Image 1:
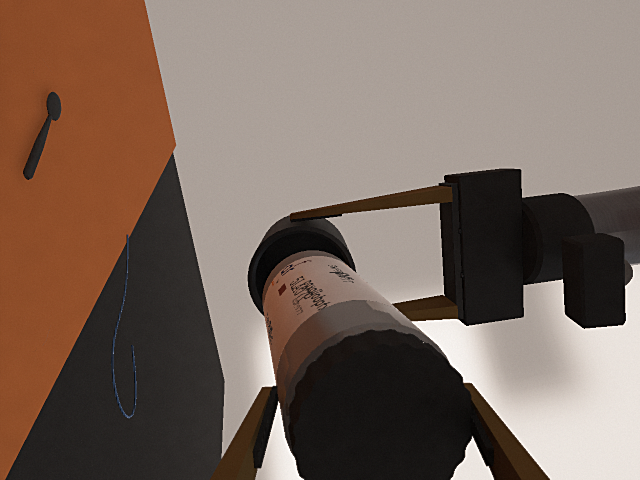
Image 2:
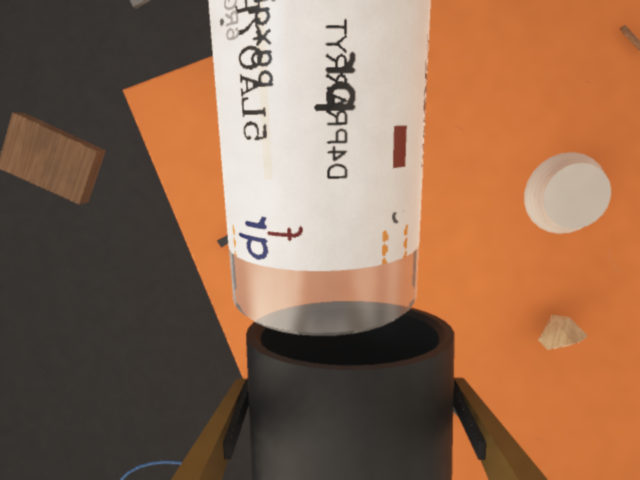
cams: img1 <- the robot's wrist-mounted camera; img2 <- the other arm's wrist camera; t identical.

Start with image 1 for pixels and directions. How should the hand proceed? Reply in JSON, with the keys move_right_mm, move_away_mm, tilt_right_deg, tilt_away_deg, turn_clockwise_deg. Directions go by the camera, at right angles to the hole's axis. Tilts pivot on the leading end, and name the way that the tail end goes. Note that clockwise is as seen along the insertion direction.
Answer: {"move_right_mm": -5.9, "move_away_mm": -7.8, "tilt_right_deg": -9, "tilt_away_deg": 2, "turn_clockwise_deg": 0}
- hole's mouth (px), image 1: (302, 279)
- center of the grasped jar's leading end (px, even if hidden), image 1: (310, 297)
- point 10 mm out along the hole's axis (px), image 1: (302, 284)
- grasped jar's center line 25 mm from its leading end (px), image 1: (317, 309)
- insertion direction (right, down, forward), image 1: [-0.03, -0.19, 0.98]
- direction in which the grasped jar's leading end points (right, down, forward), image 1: [-0.18, -0.16, 0.97]
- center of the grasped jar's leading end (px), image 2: (324, 294)
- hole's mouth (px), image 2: (348, 327)
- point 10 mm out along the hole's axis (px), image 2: (348, 300)
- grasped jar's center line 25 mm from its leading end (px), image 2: (323, 226)
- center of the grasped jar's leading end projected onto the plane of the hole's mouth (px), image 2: (325, 331)
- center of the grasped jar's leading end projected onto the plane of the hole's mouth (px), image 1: (310, 290)

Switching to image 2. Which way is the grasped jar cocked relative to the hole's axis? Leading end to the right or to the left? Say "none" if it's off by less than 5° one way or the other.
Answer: none

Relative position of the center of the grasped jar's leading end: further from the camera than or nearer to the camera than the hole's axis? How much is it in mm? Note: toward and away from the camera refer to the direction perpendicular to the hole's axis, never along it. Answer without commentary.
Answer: nearer, 4.9 mm

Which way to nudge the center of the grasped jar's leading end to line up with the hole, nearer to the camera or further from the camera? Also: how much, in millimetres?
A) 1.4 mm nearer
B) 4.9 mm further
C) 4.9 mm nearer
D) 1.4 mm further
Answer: B
